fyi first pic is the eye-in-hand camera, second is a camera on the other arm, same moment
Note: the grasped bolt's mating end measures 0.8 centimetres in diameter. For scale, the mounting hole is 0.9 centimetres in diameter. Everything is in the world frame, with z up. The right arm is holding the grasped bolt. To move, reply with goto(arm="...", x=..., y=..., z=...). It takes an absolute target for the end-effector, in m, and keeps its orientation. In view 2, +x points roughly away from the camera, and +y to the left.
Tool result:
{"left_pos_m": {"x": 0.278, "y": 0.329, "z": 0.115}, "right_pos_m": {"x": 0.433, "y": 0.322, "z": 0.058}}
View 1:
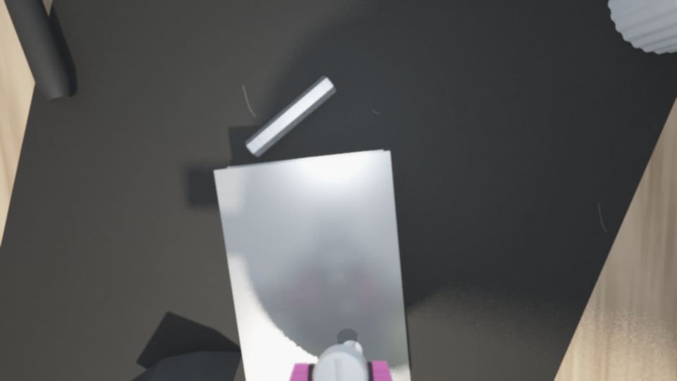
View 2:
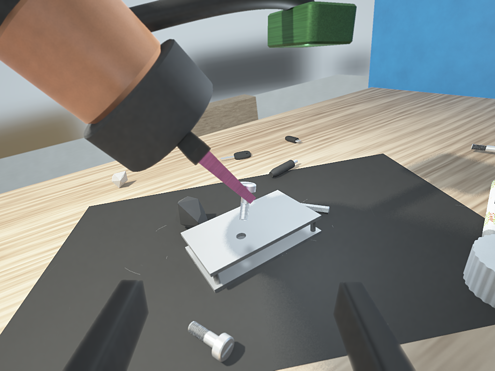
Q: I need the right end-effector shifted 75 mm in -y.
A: goto(arm="right", x=0.433, y=0.247, z=0.058)
